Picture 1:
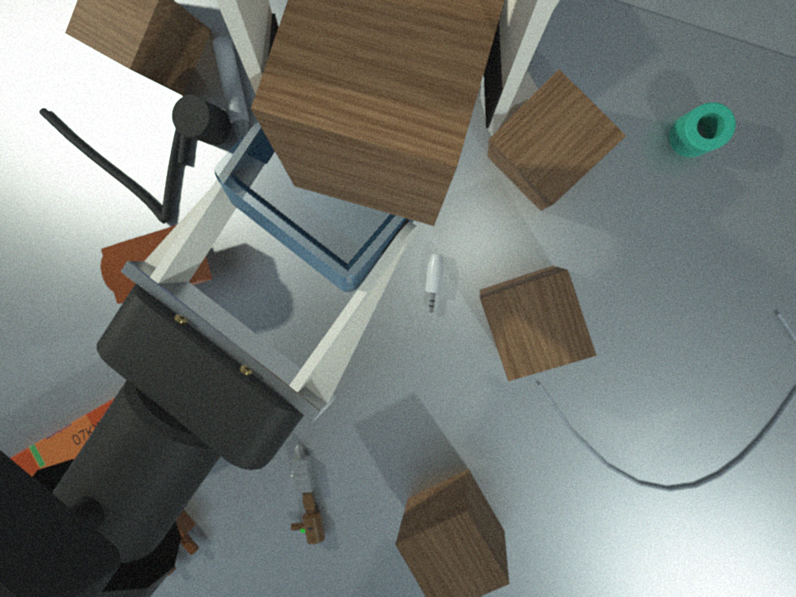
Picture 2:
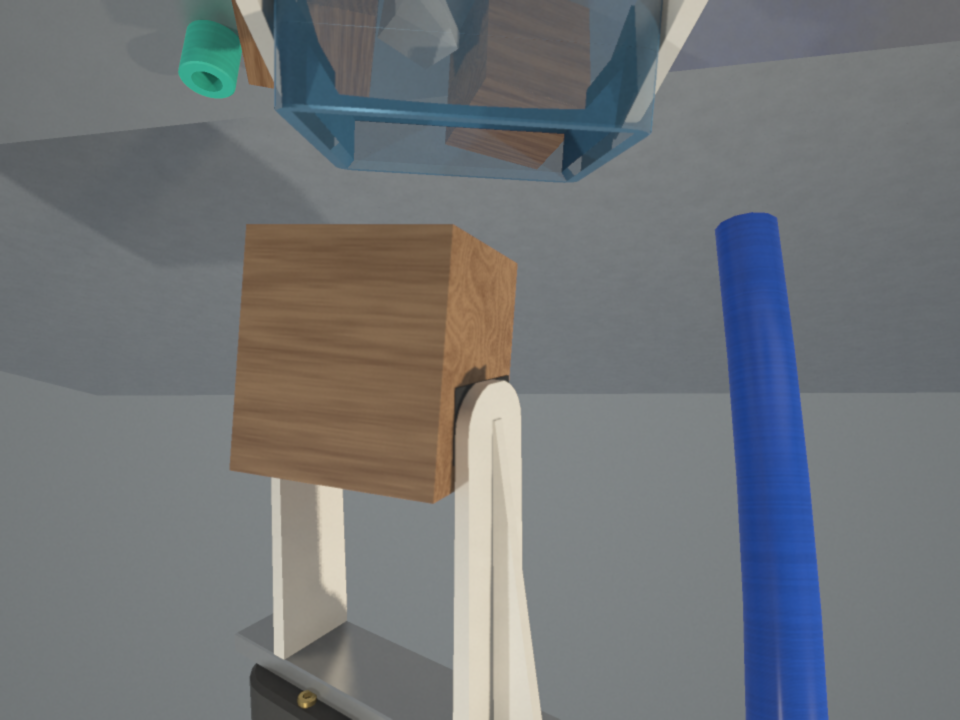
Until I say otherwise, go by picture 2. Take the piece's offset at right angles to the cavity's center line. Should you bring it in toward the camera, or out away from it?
In toward the camera
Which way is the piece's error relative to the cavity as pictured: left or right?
Left
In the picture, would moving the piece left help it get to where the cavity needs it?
No
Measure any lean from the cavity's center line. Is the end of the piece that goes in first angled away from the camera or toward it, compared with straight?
away
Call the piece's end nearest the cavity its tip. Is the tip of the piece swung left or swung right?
It's swung right.
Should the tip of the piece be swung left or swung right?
It should be swung left.
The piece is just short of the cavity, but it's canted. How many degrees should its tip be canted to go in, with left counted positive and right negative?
+1.9°
